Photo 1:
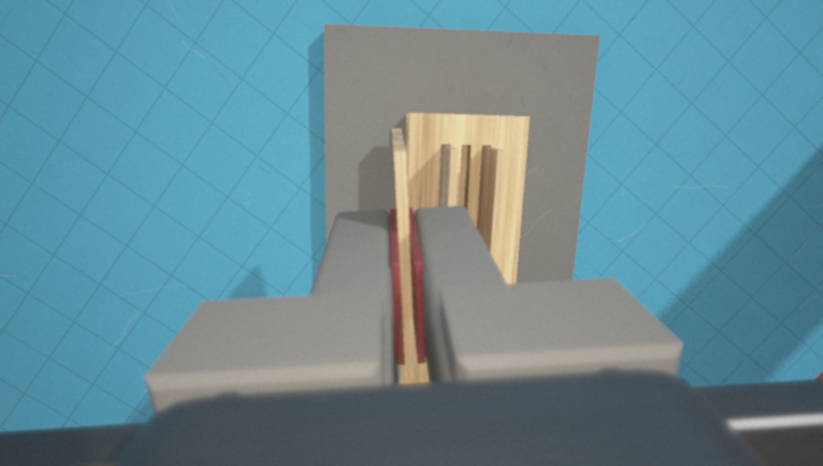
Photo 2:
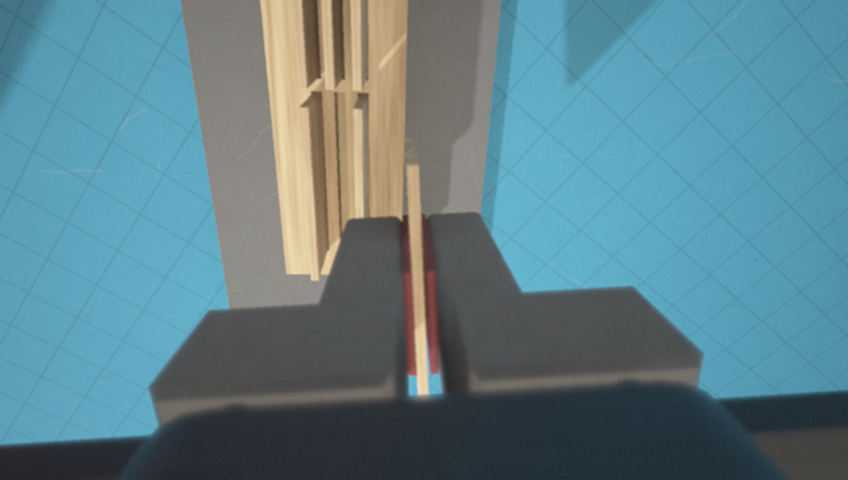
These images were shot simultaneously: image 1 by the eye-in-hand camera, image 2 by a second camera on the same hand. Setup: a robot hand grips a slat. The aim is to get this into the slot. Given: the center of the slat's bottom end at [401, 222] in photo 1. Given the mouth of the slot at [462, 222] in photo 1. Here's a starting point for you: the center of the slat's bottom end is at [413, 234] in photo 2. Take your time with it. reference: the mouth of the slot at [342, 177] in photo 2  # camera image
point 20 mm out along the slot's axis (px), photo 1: [471, 235]
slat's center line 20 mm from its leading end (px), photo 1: [403, 247]
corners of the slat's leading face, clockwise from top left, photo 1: [392, 128], [400, 128], [409, 304], [401, 304]
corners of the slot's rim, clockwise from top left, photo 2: [334, 91], [345, 92], [349, 250], [340, 250]
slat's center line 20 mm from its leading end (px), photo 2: [415, 260]
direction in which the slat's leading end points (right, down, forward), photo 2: [-0.05, -0.34, 0.94]
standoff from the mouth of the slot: 30.8 mm
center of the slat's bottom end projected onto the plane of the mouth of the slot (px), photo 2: [411, 195]
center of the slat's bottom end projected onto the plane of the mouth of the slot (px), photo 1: [398, 204]
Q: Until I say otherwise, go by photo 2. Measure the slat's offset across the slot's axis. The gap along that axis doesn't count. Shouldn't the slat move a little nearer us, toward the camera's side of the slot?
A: Yes
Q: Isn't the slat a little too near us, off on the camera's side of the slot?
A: No
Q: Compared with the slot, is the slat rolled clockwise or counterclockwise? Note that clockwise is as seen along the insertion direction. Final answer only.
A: counterclockwise
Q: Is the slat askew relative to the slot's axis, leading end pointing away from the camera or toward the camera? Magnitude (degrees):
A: 6 deg away
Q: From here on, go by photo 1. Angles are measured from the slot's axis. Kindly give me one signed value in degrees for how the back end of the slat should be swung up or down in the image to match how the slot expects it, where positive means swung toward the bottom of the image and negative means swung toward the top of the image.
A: -7°
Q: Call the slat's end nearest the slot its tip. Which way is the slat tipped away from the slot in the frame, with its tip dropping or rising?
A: rising
